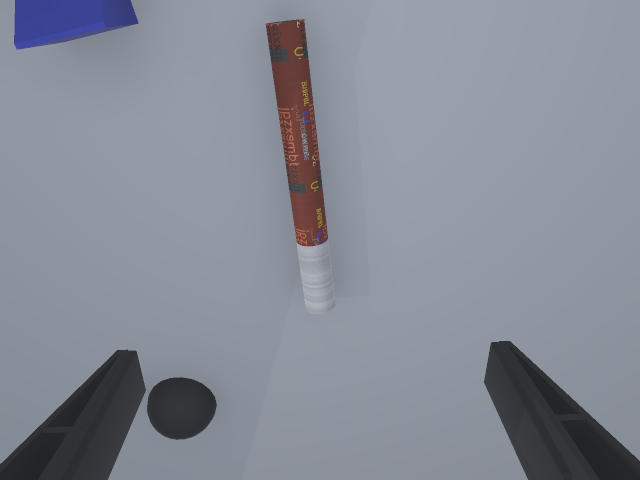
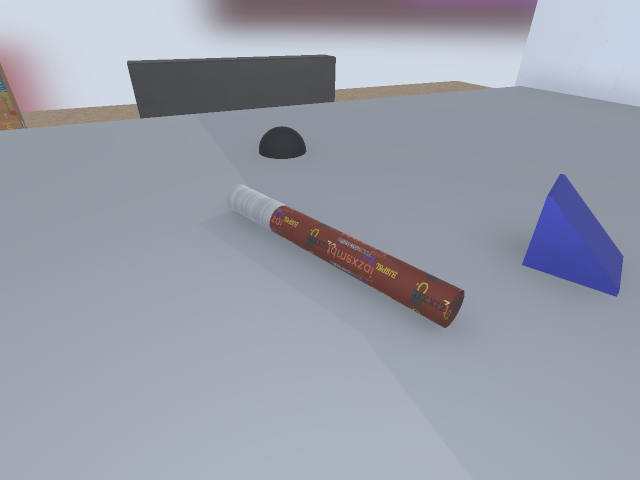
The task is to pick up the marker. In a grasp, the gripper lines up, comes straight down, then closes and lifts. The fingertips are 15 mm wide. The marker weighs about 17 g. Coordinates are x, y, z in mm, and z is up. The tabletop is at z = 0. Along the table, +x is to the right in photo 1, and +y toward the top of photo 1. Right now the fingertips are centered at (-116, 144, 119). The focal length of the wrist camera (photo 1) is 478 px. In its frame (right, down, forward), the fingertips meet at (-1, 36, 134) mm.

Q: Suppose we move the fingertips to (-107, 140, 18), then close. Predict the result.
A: The fingers miss it, and close on air.
